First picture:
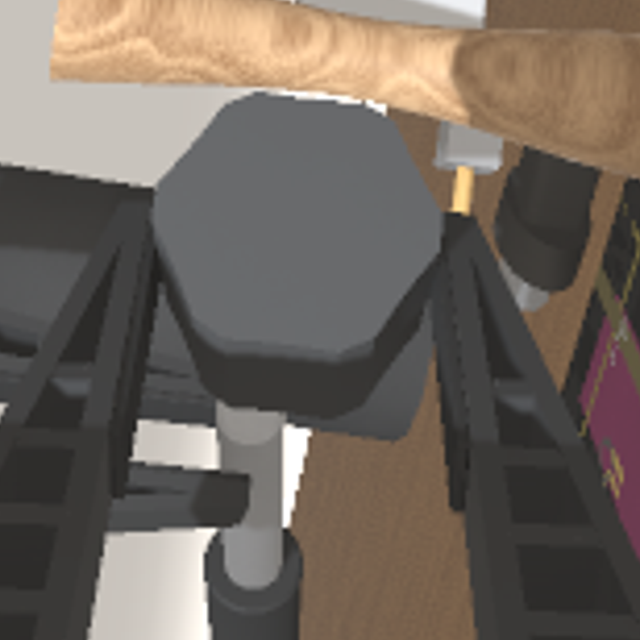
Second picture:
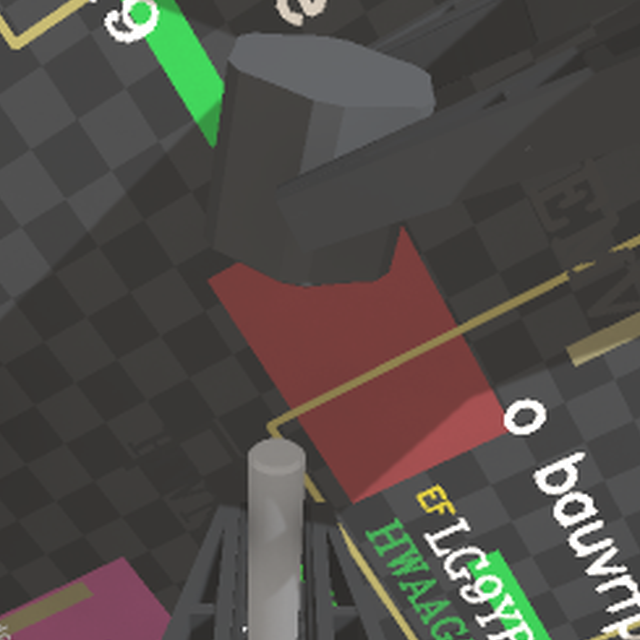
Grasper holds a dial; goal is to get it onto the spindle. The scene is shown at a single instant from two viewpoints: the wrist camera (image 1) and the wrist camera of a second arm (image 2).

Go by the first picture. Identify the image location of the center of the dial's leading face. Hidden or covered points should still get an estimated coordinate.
[293, 299]

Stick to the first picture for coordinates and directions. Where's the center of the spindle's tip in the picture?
[250, 408]

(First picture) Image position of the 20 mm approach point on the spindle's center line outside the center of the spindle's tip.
[249, 328]

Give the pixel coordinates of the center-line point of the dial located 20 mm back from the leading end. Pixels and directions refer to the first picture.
[296, 222]

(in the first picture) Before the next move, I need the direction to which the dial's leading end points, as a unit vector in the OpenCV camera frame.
[0.01, 0.45, 0.89]

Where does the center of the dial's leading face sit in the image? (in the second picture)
[298, 239]

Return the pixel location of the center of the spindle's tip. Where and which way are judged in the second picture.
[276, 452]

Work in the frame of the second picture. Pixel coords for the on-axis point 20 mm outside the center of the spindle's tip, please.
[279, 331]

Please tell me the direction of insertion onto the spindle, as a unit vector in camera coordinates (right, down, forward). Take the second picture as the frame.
[-0.02, 0.79, 0.61]

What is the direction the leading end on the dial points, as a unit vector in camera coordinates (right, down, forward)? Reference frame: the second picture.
[-0.17, 0.78, 0.60]

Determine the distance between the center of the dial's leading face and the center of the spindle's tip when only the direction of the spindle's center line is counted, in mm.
31 mm

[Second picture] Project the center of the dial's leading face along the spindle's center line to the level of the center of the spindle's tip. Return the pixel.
[291, 433]

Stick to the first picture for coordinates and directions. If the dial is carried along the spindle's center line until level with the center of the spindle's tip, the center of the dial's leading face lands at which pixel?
[289, 427]

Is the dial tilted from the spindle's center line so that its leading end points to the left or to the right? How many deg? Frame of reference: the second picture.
Left, 9 degrees

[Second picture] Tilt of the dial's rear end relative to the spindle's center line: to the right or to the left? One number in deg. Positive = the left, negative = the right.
-9

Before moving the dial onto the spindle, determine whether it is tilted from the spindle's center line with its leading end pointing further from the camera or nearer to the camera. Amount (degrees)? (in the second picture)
0 degrees

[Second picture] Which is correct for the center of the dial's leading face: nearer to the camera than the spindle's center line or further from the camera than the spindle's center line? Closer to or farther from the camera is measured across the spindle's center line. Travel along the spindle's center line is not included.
Further

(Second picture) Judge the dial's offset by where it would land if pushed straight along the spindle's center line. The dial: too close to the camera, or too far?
Too far
